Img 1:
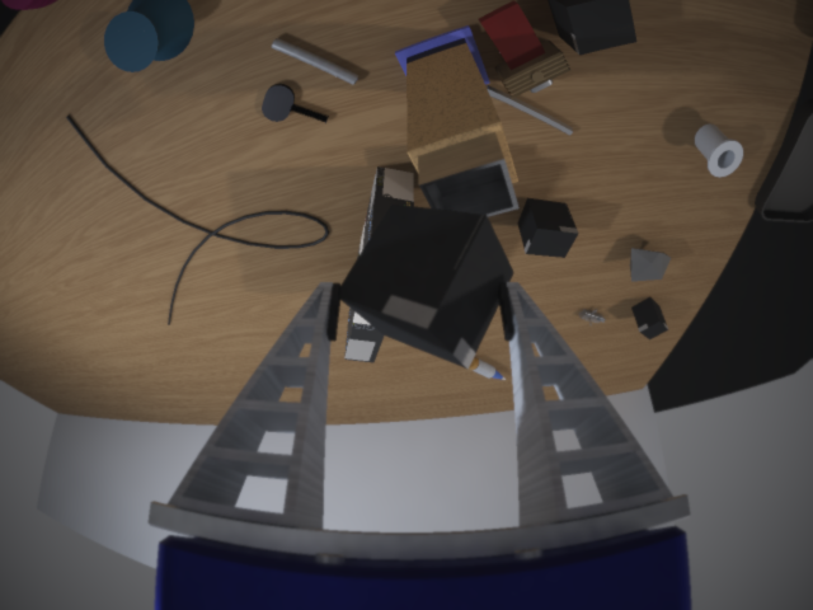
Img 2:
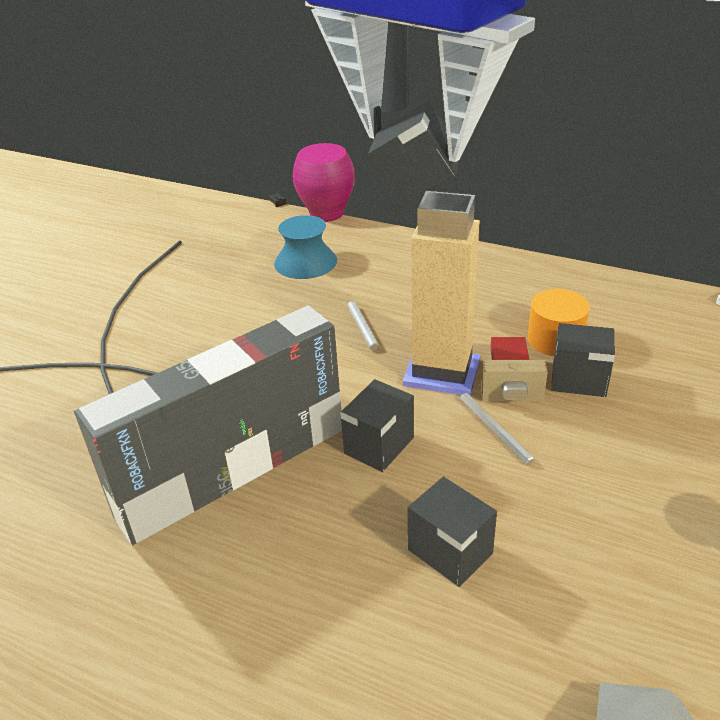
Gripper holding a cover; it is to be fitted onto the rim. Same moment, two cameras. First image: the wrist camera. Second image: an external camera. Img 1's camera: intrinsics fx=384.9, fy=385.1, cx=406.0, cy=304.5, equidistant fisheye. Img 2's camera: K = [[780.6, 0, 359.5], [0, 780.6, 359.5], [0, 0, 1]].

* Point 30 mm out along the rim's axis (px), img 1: (483, 265)
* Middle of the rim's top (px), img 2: (446, 201)
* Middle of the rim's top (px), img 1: (471, 196)
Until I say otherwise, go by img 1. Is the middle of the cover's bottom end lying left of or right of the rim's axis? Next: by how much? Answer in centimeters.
0.74 cm left
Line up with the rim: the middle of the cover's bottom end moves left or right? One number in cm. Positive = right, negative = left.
+0.74
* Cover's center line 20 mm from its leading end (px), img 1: (424, 290)
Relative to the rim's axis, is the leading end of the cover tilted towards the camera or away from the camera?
Towards
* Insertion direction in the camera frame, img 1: [0.00, -0.83, 0.56]
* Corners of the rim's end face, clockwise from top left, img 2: (426, 190), (475, 195), (468, 213), (417, 208)
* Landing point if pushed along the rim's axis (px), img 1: (450, 205)
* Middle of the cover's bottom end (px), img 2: (432, 177)
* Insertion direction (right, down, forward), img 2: [0.05, 0.78, 0.63]
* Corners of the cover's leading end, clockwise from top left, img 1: (392, 203), (487, 214), (514, 271), (429, 253)
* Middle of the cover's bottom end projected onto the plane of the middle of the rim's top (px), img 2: (432, 201)
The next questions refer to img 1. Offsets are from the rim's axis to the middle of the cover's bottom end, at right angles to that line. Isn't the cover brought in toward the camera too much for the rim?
No
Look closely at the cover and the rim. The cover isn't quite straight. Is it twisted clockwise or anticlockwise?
anticlockwise
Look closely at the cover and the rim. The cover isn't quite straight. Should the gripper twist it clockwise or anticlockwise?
clockwise
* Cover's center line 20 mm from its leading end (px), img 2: (413, 148)
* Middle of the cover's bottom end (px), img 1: (453, 237)
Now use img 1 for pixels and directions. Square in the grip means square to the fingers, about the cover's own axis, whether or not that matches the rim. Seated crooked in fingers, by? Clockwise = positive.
-32°
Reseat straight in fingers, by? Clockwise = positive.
+32°
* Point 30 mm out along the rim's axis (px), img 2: (448, 151)
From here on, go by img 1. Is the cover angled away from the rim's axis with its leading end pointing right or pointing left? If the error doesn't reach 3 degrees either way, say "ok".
Right
